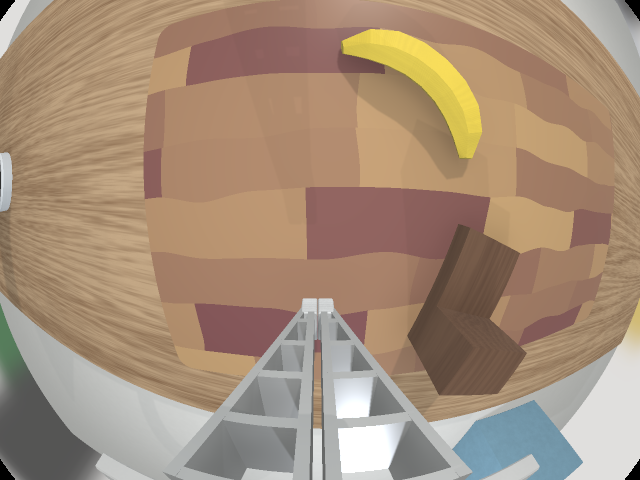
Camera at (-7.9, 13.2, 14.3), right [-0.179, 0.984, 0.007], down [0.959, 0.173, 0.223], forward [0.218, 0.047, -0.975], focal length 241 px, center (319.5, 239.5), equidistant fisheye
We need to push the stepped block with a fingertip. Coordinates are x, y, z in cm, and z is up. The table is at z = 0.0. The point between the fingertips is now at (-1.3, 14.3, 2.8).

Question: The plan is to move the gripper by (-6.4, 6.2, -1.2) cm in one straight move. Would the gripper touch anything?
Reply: No

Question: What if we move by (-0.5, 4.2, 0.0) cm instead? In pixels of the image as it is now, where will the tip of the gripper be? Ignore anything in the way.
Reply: (392, 312)
